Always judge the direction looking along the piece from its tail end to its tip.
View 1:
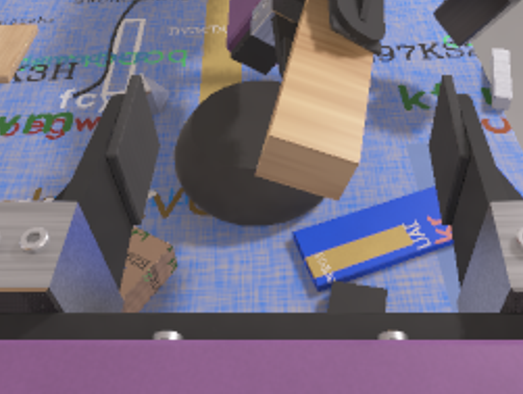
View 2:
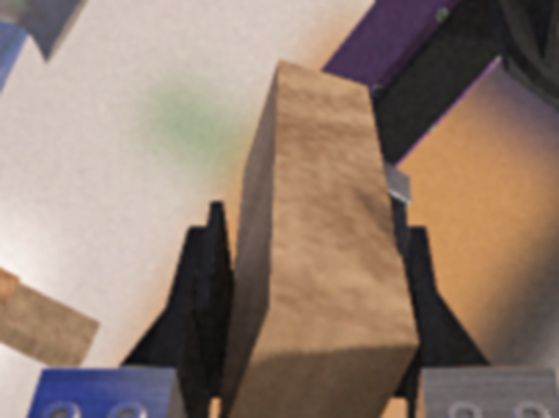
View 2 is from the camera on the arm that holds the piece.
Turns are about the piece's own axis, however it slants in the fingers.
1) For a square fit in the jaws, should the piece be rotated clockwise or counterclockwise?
Counterclockwise
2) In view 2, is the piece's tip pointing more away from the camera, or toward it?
Away
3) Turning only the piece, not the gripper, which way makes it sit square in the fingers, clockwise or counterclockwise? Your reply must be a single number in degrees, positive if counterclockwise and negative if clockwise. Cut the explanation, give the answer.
+19
